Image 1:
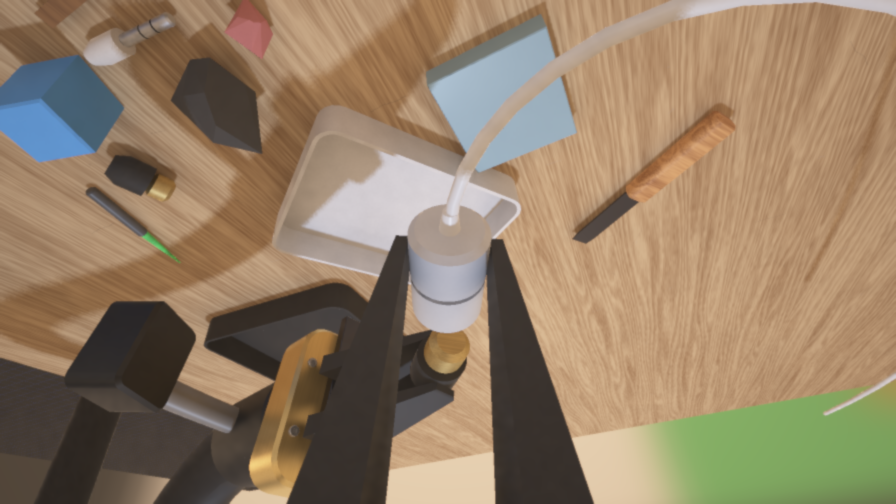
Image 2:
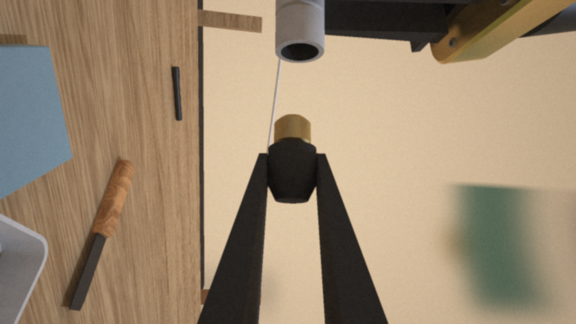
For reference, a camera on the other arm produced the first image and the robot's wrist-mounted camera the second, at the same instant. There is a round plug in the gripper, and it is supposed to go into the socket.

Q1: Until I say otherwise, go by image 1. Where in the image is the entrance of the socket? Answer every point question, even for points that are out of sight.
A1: [446, 302]
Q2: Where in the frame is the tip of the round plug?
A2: [451, 340]
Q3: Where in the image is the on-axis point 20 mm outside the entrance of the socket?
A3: [445, 334]
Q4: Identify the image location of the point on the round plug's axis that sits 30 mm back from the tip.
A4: [433, 372]
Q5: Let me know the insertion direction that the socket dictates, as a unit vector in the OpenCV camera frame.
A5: [0.02, -0.65, -0.76]
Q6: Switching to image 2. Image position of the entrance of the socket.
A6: [299, 52]
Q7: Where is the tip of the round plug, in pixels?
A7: [292, 119]
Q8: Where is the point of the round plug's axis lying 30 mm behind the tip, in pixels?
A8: [291, 186]
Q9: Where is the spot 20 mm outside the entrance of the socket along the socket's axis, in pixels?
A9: [299, 96]
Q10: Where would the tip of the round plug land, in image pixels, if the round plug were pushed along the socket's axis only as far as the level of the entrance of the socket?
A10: [292, 54]
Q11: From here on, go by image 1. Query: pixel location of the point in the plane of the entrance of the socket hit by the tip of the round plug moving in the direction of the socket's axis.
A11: [454, 295]
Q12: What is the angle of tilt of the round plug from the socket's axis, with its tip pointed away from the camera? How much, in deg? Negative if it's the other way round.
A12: 0
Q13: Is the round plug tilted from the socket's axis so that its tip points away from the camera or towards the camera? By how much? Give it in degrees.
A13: 0 degrees
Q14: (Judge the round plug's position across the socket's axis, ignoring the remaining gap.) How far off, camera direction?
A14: 3.0 mm too far from the camera.
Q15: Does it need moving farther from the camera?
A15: No.
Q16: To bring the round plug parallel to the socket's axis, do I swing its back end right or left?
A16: Right
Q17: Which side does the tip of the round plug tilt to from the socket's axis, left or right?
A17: Right
